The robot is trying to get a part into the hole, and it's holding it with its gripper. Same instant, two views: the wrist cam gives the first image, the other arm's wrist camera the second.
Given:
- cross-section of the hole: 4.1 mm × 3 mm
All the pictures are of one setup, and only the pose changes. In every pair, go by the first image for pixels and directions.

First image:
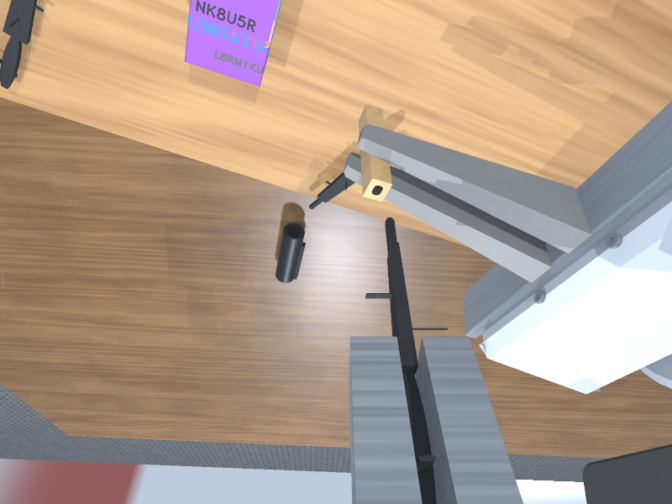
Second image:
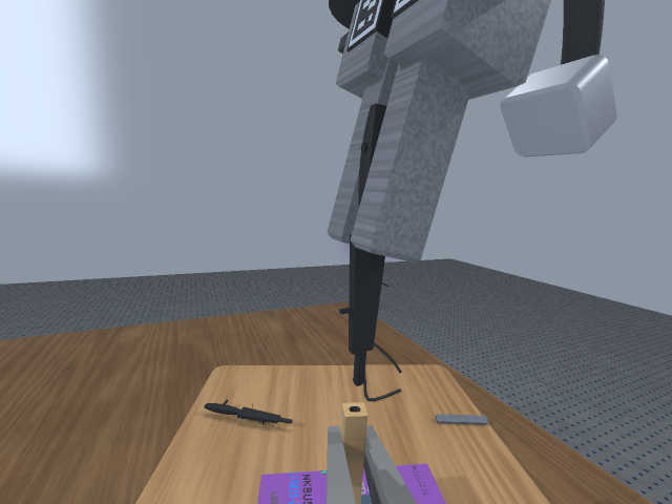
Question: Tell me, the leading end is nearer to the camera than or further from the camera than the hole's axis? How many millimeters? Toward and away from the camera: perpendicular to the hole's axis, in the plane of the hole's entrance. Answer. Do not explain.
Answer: Further, 1.6 mm
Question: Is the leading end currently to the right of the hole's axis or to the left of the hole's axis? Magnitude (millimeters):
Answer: Right, 2.8 mm
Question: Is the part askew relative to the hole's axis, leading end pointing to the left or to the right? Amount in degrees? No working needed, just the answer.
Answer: 0 degrees
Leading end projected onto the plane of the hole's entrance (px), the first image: (386, 193)
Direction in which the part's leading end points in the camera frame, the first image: [0.00, -0.76, 0.65]

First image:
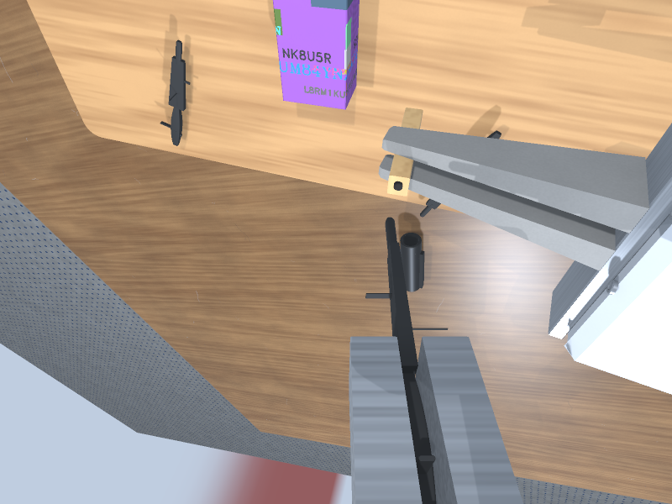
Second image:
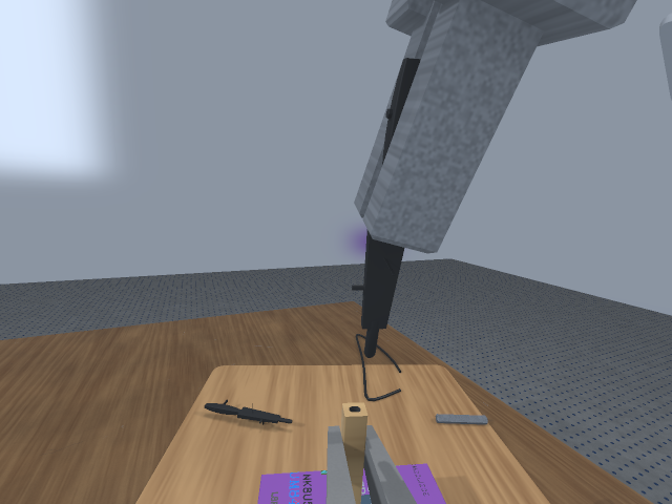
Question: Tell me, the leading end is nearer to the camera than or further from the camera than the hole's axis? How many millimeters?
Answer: Nearer, 3.6 mm
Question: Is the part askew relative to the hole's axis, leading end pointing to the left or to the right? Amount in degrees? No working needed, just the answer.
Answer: Left, 13 degrees
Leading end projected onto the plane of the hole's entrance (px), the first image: (398, 177)
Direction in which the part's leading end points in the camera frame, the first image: [0.00, -0.76, 0.64]

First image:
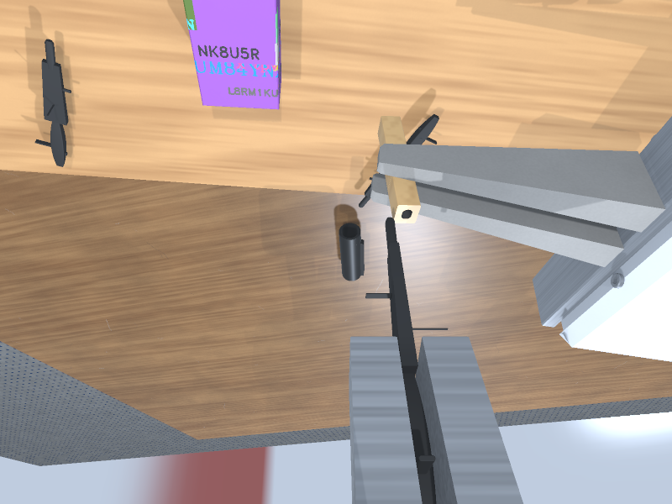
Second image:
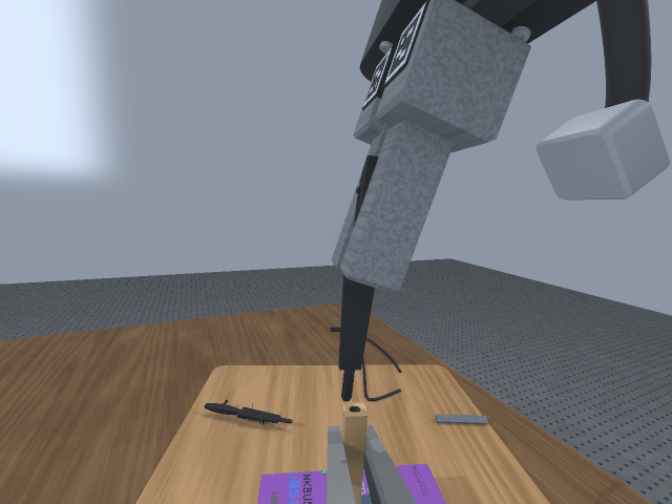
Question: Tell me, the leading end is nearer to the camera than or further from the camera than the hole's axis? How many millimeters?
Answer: Further, 0.8 mm
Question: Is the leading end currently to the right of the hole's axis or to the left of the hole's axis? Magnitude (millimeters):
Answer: Left, 5.3 mm
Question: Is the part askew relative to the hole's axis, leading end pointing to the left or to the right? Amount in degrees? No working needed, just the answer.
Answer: Right, 2 degrees
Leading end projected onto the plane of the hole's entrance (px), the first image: (389, 219)
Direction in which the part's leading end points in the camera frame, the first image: [0.00, -0.76, 0.64]

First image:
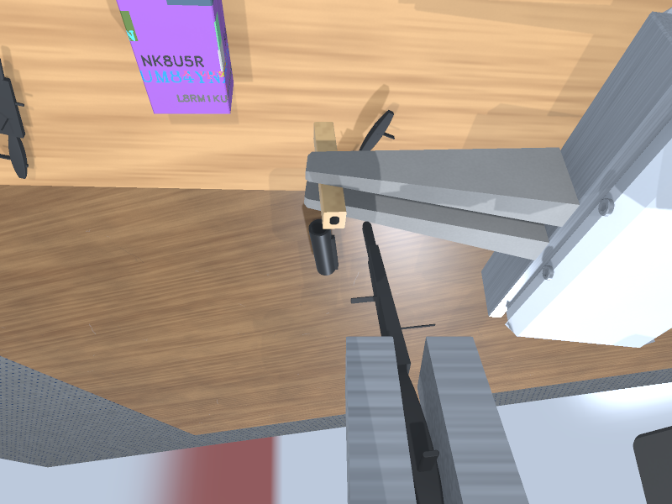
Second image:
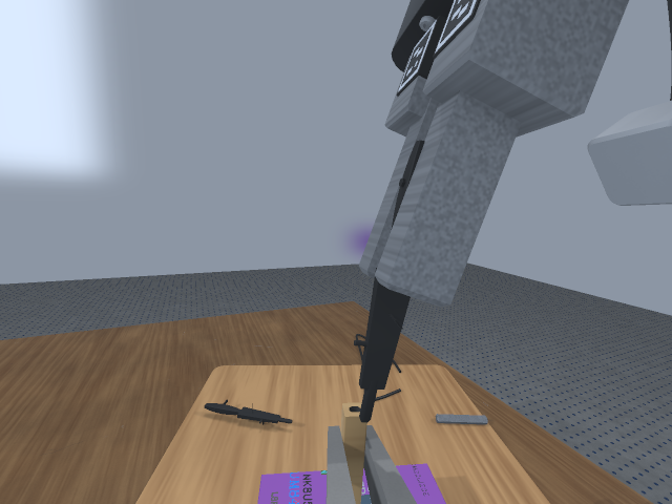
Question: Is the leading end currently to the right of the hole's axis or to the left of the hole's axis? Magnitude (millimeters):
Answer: Right, 9.3 mm
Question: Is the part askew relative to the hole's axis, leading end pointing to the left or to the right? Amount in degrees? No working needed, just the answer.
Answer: Left, 2 degrees
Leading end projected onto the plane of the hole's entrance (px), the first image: (364, 216)
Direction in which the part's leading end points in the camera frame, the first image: [-0.11, -0.74, 0.67]

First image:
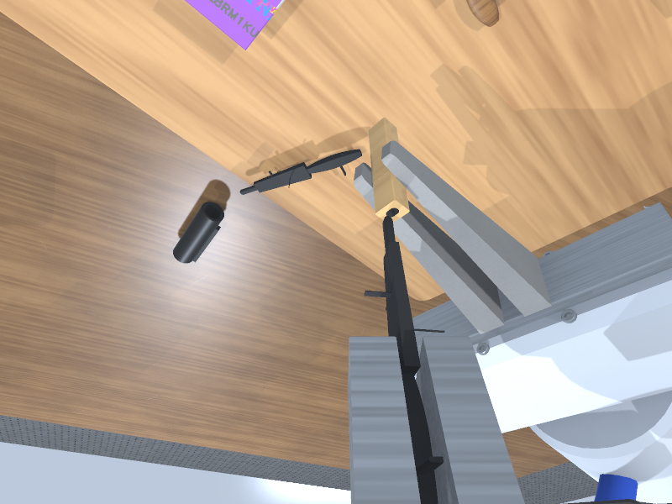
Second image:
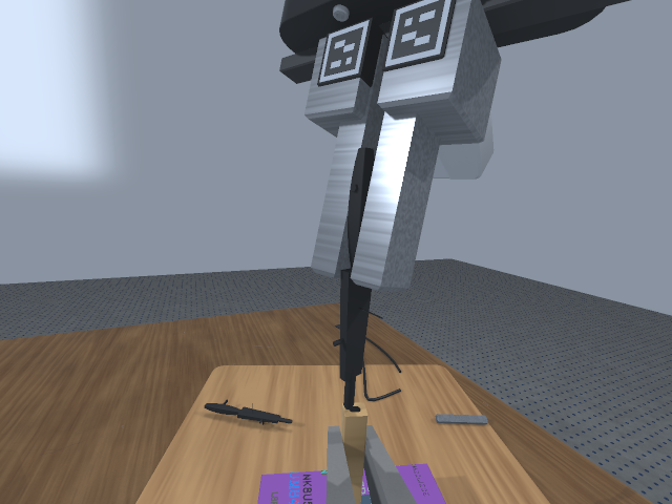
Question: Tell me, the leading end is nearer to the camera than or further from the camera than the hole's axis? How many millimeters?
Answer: Further, 1.4 mm
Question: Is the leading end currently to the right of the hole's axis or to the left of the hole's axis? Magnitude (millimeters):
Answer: Left, 1.7 mm
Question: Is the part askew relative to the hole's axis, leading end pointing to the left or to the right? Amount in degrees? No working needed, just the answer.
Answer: 0 degrees
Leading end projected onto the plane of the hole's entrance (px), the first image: (386, 216)
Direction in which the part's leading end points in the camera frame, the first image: [-0.01, -0.77, 0.64]

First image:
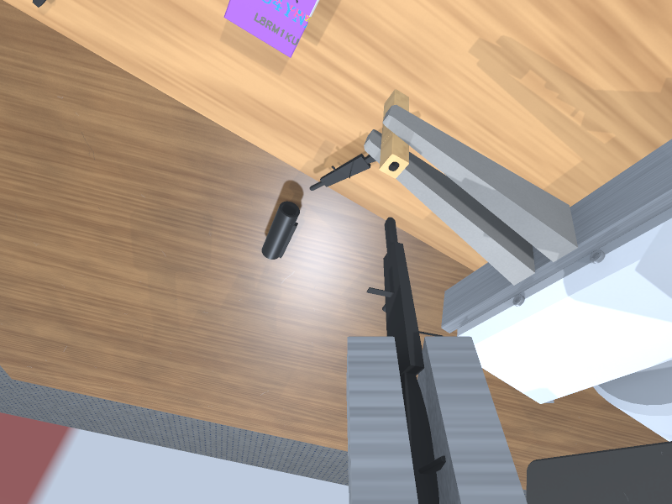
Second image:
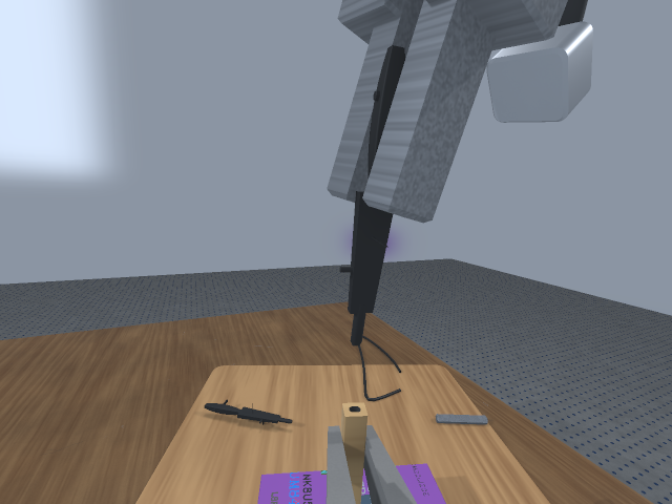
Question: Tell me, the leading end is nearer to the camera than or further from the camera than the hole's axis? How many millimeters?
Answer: Further, 1.0 mm
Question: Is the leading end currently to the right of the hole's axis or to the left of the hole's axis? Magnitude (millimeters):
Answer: Left, 0.7 mm
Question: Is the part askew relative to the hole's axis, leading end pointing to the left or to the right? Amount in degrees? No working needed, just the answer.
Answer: Left, 6 degrees
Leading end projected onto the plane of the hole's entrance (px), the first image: (391, 169)
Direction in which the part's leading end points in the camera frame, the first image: [0.00, -0.76, 0.64]
